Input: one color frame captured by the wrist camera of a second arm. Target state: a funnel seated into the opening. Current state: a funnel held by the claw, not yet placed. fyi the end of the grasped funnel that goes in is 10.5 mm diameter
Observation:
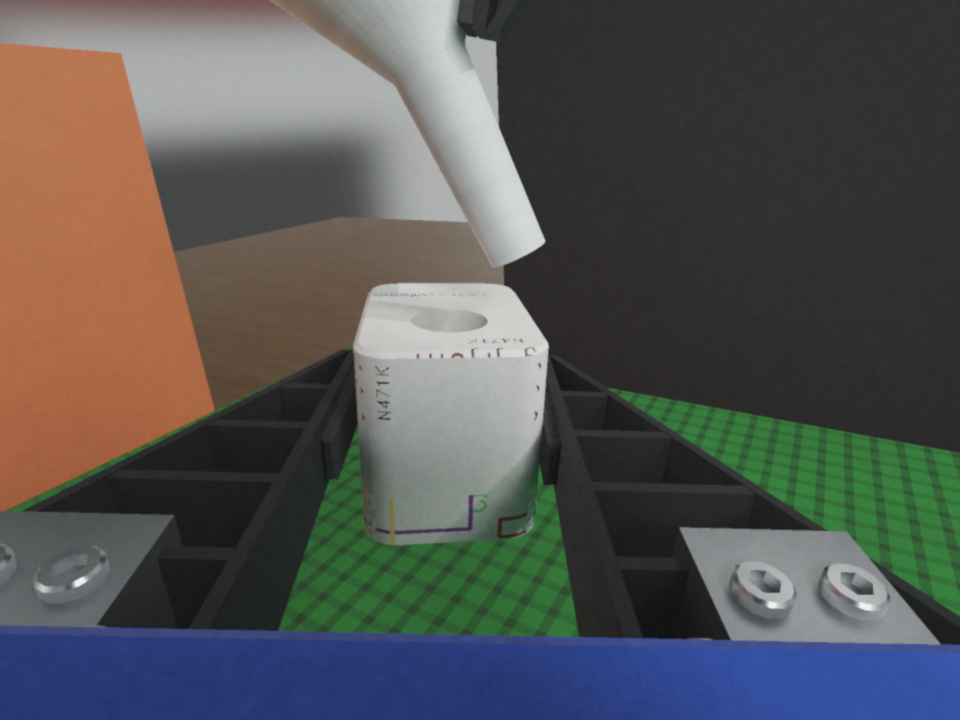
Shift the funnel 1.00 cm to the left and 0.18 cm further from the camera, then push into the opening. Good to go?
Not yet. Swing the funnel's back end 28° to the right and 4° nearer to the camera, pivoting on its tip. Then make that move, and slide it straight in.
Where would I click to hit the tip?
(518, 254)
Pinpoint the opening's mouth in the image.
(449, 320)
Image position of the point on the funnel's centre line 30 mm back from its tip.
(419, 44)
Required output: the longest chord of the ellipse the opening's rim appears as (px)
77 px
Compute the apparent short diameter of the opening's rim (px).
23 px
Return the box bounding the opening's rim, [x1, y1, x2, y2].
[411, 309, 488, 332]
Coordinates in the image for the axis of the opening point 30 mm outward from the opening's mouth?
(451, 107)
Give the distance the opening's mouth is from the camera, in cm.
8.6 cm
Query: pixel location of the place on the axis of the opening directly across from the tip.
(450, 249)
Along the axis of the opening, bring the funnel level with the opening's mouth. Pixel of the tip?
(514, 325)
